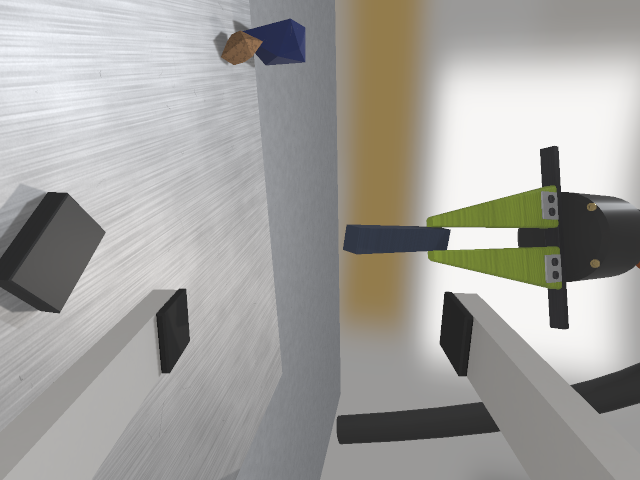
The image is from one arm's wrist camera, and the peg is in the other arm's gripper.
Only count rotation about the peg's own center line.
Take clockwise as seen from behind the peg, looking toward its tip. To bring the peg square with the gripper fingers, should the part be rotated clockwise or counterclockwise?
Clockwise
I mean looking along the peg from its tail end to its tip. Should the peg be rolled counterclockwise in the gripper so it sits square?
No
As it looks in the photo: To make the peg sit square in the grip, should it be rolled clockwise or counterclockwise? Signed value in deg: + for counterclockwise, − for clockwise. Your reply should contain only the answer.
15
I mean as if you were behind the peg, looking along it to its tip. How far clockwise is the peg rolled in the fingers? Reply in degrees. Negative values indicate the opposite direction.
-15
